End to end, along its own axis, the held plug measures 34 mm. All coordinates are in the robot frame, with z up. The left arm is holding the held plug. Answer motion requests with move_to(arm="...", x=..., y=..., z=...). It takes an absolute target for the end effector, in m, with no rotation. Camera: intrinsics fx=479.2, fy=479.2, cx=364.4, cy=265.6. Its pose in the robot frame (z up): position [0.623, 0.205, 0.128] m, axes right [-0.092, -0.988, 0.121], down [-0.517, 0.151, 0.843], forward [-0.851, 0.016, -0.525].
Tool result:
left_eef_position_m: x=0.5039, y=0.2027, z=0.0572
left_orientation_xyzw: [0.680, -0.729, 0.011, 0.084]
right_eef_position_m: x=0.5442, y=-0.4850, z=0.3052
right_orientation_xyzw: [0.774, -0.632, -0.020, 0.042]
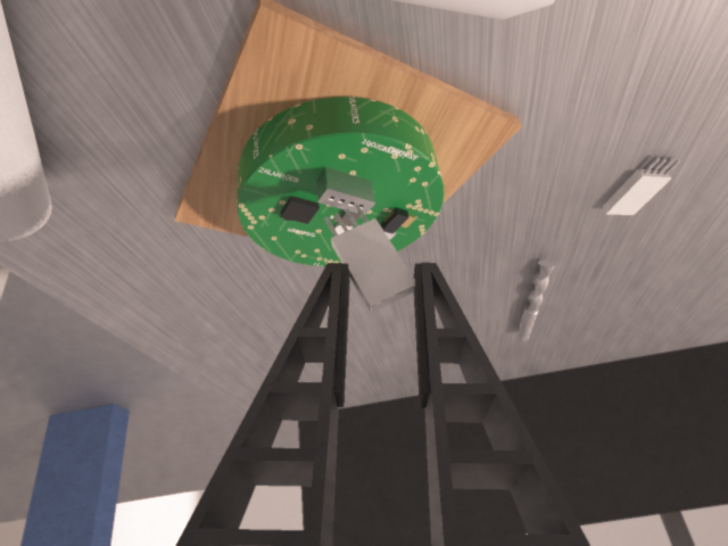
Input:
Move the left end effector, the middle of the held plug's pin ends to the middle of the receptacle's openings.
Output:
move_to(arm="left", x=0.5041, y=0.2005, z=0.0540)
